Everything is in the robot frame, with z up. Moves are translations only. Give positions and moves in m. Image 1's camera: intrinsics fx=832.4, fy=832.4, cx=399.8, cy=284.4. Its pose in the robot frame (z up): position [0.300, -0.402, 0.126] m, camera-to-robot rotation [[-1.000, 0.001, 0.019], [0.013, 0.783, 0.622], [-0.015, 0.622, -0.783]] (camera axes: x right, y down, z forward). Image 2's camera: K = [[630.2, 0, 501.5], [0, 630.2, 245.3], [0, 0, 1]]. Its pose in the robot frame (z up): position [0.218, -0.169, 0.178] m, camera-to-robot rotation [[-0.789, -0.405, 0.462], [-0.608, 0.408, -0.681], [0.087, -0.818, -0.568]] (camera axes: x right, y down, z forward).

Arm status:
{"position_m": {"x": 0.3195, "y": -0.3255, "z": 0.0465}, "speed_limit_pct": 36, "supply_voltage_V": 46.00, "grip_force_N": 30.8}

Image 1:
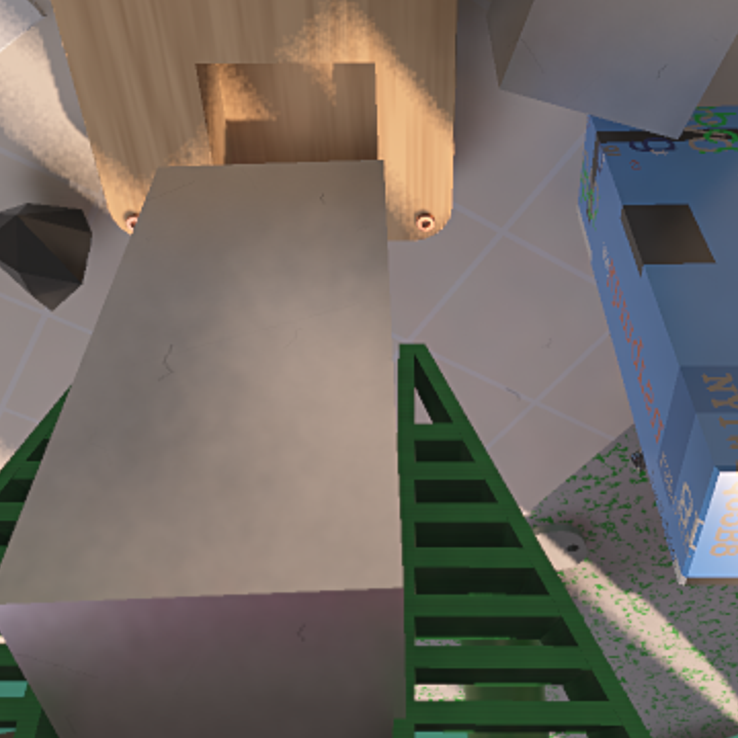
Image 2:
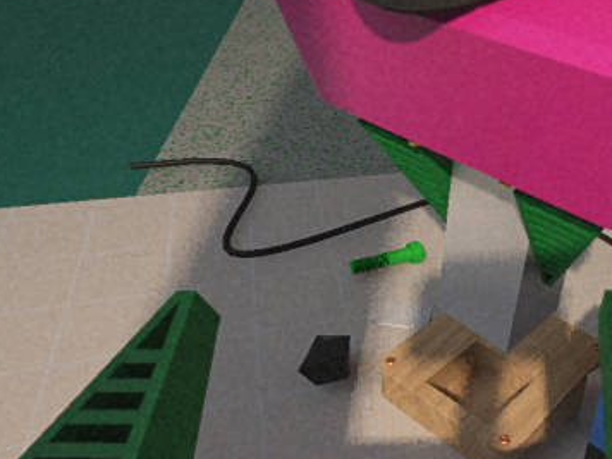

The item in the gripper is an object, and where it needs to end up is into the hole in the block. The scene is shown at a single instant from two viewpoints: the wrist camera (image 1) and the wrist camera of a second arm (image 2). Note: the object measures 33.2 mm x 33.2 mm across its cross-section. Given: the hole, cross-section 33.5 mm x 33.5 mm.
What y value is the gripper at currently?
-0.3255
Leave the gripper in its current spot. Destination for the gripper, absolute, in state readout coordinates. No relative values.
{"x": 0.3195, "y": -0.3255, "z": 0.0465}
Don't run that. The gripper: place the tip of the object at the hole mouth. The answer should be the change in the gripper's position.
{"x": 0.0030, "y": 0.0018, "z": -0.0398}
